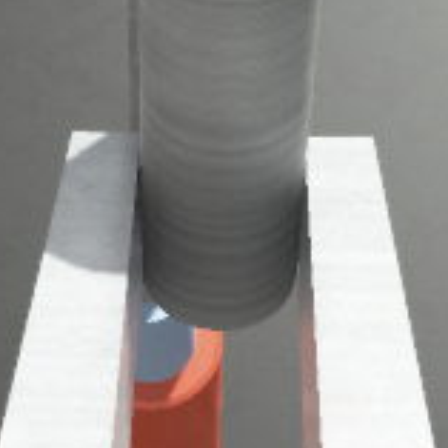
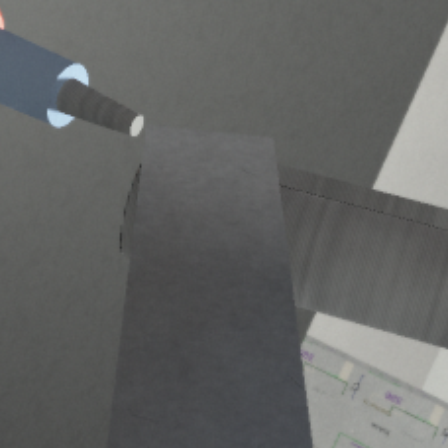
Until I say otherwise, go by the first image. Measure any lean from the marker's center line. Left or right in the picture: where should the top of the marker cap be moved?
Left

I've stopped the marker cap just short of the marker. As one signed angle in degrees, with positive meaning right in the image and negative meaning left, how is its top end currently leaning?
1.6°

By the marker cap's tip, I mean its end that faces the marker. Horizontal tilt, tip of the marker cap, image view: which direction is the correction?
Right

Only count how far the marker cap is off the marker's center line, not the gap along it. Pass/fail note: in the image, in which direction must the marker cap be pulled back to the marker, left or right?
Left

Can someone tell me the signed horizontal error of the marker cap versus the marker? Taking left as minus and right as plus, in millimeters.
+7 mm

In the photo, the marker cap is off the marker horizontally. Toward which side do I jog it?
The left side

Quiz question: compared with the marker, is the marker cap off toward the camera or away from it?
Toward it

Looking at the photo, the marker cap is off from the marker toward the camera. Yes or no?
Yes

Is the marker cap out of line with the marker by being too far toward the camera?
Yes

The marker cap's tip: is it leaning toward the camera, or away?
toward

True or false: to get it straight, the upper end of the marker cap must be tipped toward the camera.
True

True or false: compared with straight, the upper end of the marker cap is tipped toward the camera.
False
